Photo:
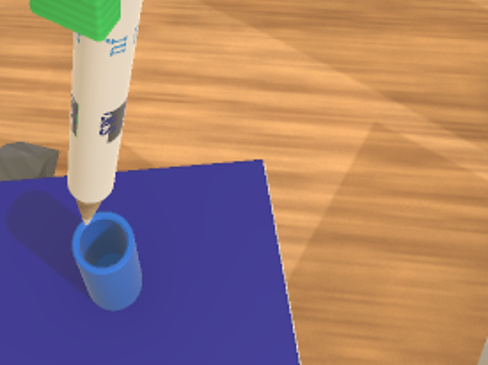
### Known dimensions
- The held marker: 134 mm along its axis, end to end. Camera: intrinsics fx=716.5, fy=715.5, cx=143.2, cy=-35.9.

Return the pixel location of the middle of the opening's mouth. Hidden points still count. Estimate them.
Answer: [102, 241]

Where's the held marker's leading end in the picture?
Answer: [86, 223]

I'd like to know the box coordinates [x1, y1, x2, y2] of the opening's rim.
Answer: [79, 218, 126, 266]

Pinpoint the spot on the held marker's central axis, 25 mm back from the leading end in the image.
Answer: [90, 183]

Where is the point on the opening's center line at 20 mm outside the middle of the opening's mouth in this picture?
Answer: [94, 214]

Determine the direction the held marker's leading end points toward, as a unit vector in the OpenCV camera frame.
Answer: [-0.10, 0.66, 0.75]

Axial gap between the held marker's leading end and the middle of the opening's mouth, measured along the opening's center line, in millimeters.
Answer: 14.2 mm

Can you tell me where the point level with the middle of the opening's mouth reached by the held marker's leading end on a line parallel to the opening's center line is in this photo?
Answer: [92, 241]

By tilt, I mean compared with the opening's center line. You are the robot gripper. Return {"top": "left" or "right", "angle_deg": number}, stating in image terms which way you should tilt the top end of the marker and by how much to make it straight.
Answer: {"top": "left", "angle_deg": 9}

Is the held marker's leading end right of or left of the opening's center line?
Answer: Left

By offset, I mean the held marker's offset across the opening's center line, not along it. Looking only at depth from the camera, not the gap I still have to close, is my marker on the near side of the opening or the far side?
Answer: It's on the far side.
